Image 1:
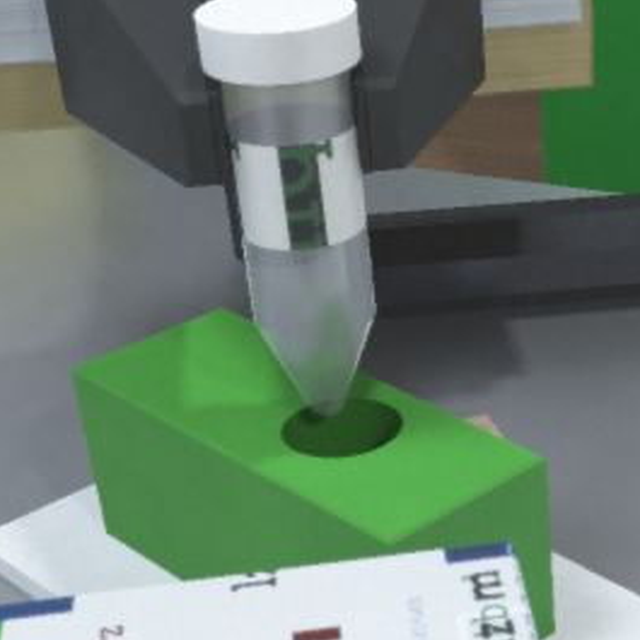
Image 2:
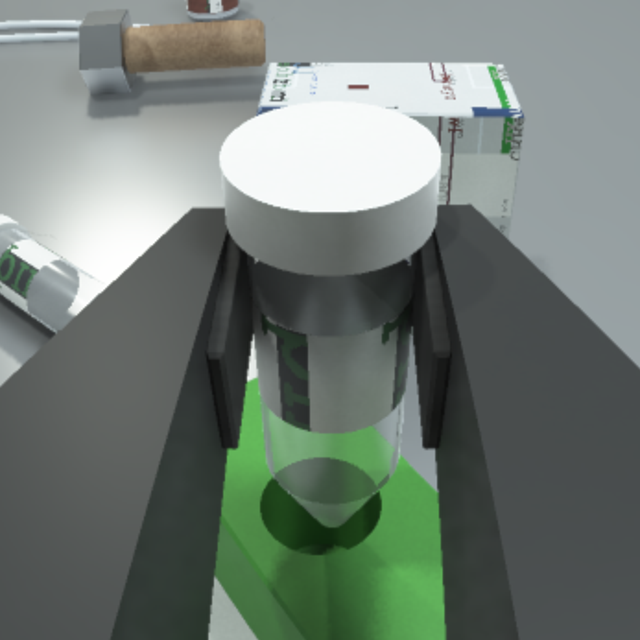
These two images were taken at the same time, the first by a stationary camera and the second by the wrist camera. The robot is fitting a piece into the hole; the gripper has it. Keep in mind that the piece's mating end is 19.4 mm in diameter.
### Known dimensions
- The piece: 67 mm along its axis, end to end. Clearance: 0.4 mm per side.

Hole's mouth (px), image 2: (320, 504)
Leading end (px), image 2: (332, 515)
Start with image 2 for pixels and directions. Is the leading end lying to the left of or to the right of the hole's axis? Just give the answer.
Right
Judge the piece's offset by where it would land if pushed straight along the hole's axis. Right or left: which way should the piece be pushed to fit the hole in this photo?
It should be pushed to the left.
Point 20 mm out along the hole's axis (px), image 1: (328, 319)
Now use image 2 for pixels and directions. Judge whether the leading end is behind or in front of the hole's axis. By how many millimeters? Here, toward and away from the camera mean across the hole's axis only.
3.6 mm in front
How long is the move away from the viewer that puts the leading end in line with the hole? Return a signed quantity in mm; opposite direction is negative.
3.6
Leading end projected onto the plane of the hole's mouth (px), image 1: (328, 418)
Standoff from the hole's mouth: 2.0 mm
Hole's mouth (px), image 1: (342, 427)
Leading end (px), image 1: (327, 408)
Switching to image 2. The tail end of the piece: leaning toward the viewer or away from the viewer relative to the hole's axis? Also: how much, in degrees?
0°
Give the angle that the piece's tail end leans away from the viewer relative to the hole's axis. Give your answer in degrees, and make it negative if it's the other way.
0
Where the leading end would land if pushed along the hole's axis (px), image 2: (332, 521)
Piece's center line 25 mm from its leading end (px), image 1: (309, 272)
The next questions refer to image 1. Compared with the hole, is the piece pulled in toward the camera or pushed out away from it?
Pushed out
